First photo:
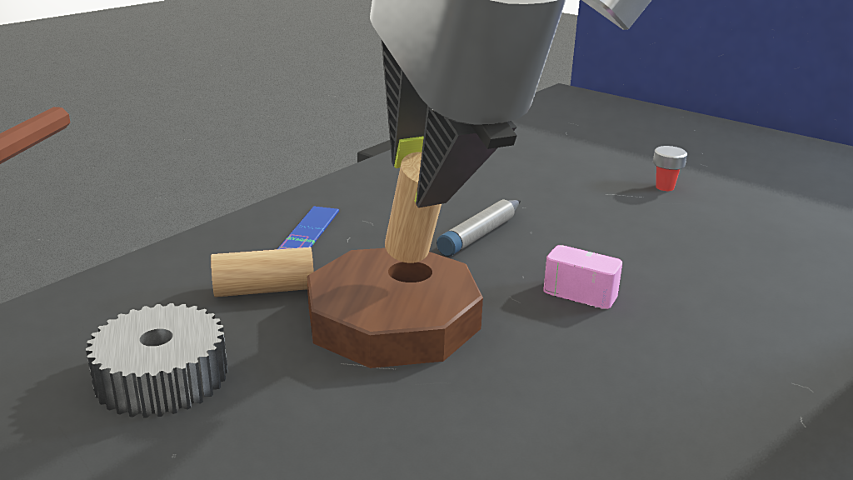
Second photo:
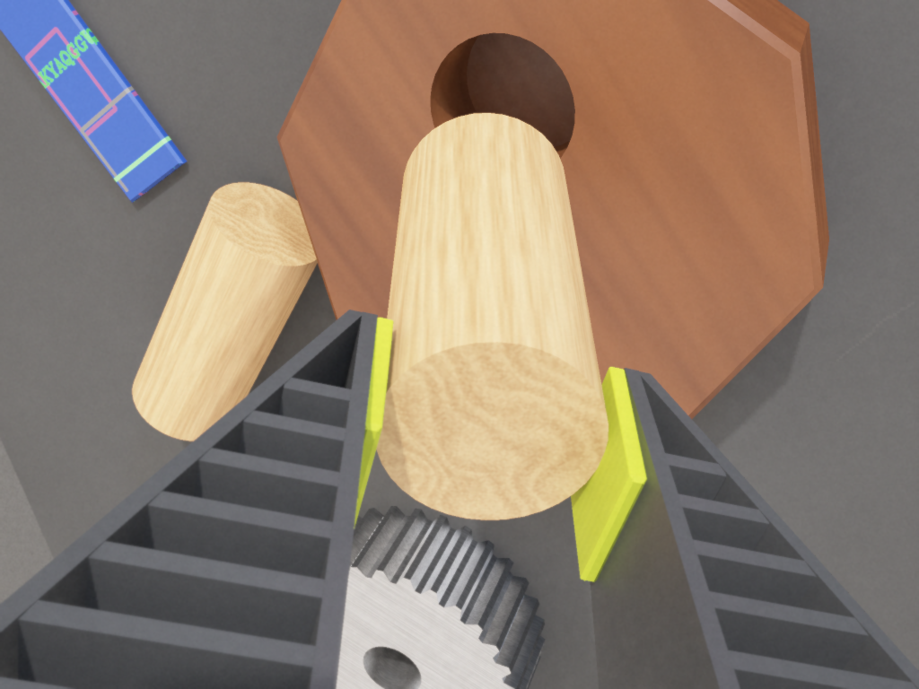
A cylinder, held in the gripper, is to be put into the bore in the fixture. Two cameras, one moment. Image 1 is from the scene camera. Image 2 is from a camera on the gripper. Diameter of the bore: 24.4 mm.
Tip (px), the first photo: (407, 246)
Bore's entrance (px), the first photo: (410, 271)
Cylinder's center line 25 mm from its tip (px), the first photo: (414, 212)
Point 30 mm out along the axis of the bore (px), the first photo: (411, 222)
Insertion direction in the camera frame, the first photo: [-0.02, 0.89, 0.45]
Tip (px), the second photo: (484, 190)
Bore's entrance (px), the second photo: (501, 110)
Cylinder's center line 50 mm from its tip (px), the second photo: (490, 405)
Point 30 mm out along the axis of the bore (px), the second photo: (431, 174)
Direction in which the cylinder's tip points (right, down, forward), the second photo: [0.01, -0.58, 0.81]
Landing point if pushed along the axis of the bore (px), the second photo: (522, 148)
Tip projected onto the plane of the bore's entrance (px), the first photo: (406, 277)
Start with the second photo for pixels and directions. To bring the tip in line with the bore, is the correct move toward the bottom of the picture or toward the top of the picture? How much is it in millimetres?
Up, 5.9 mm
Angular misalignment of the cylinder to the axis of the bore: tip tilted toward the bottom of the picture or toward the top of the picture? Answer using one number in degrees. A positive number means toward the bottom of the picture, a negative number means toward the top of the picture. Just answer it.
-5.1
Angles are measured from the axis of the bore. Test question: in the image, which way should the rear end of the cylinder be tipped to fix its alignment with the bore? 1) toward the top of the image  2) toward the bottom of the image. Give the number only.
1
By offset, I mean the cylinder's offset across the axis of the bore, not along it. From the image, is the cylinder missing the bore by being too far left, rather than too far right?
No
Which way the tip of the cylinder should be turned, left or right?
It should be turned to the right.
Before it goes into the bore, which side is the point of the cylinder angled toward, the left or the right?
It's angled toward the left.
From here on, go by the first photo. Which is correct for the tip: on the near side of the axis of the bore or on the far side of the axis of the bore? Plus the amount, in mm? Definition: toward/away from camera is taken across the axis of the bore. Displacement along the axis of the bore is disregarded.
Near side, 6.7 mm
